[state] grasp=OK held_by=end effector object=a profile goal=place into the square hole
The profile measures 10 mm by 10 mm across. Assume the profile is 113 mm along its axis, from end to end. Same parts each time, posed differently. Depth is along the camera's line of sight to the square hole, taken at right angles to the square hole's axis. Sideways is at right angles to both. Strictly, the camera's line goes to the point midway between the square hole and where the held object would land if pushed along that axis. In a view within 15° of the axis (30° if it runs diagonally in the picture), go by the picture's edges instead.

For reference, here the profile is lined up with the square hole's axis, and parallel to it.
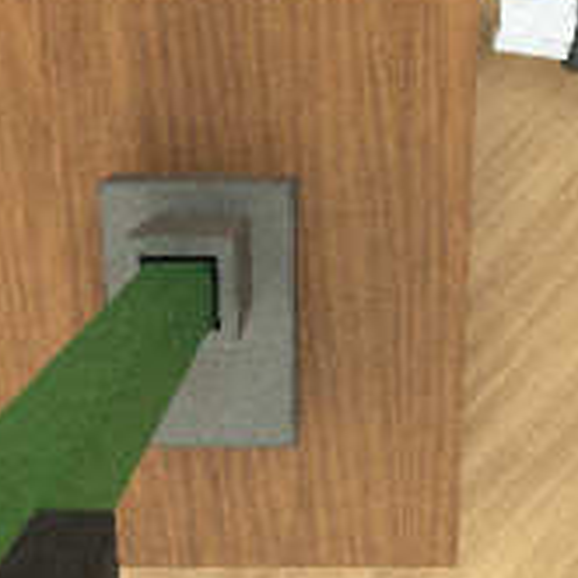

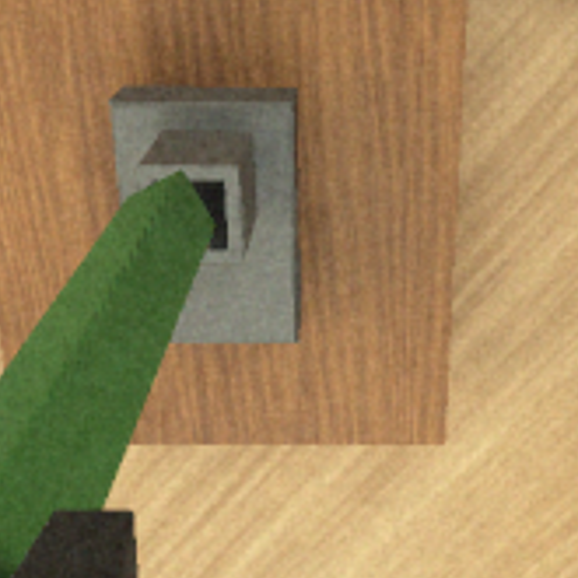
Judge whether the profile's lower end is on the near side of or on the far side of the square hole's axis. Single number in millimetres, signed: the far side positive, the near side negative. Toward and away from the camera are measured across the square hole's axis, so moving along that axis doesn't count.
-6.0

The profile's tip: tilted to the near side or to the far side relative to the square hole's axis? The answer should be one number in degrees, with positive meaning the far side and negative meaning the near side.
1

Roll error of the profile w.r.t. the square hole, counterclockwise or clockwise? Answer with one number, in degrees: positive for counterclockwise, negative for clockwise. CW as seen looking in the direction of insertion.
28

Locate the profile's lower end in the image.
(171, 213)

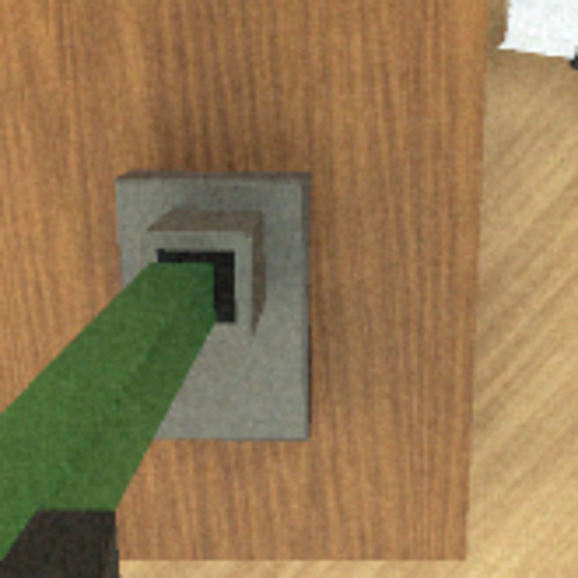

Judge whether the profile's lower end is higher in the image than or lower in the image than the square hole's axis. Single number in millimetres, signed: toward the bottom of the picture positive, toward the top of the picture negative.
0.2

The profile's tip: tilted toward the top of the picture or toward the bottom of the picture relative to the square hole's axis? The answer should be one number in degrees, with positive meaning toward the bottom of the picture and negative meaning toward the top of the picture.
0

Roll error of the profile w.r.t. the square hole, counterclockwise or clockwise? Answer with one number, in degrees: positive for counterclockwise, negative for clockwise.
0

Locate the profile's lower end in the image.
(181, 294)

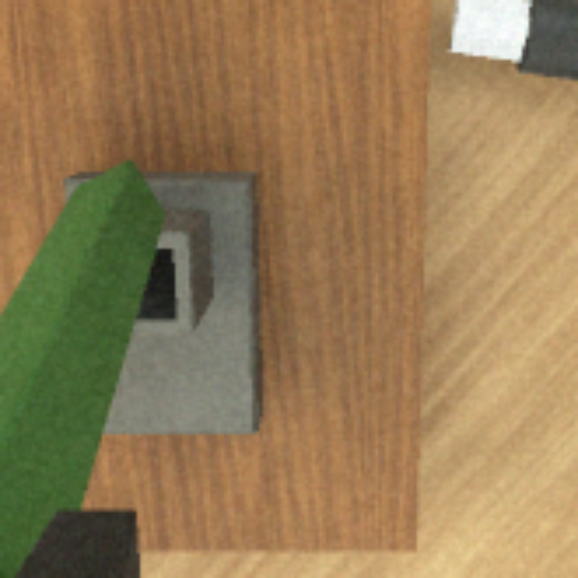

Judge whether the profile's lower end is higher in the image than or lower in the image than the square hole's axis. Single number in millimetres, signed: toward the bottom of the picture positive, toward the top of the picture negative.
-14.6

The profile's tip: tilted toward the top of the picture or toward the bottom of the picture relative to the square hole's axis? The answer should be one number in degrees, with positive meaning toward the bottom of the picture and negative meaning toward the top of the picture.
-9

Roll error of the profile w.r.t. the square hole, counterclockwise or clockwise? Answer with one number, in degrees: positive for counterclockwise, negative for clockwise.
27

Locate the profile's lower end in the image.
(120, 203)
